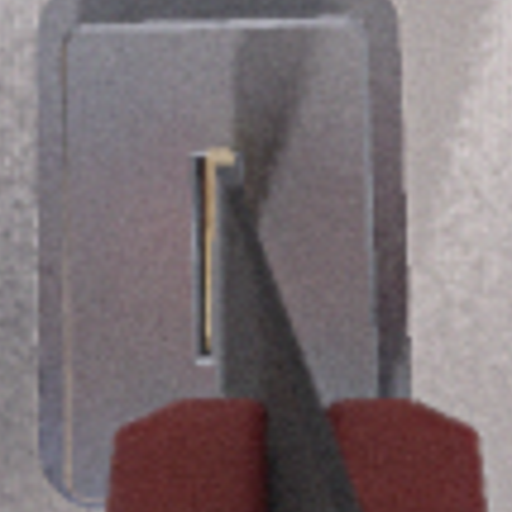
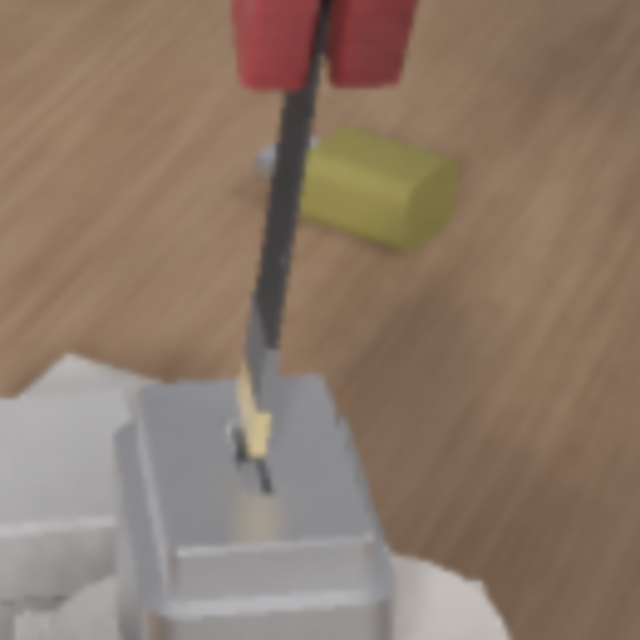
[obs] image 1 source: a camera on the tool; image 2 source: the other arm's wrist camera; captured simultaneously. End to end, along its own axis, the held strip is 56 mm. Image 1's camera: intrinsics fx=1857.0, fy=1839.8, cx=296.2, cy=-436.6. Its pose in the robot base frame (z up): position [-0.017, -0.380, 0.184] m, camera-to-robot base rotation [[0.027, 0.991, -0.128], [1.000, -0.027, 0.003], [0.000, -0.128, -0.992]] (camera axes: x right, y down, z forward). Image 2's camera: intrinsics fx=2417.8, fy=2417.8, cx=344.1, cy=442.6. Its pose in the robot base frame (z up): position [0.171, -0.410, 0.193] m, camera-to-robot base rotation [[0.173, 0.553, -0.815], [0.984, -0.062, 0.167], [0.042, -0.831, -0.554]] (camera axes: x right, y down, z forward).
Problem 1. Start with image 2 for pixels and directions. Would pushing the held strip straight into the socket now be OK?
Not yet. Swing the held strip's rear end 6° left, pivoting on its tip. Shift the held strip 1.4 mm closer to the camera. Then guide it straight in.
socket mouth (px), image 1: x=218, y=257
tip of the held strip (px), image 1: x=218, y=239
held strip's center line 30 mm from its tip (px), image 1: x=272, y=430
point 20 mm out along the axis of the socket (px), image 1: x=198, y=372
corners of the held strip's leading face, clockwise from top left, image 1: x=207, y=148, x=229, y=148, x=228, y=332, x=206, y=332
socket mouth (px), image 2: x=251, y=456
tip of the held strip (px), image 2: x=250, y=423
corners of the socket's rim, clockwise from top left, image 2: x=229, y=423, x=255, y=421, x=274, y=491, x=246, y=493
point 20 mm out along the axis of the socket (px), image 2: x=256, y=244
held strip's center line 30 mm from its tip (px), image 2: x=300, y=93
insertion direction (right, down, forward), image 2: [-0.04, 0.83, 0.55]
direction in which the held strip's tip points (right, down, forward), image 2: [-0.15, 0.83, 0.53]
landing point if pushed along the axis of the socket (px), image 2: x=249, y=447
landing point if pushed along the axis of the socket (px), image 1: x=219, y=229
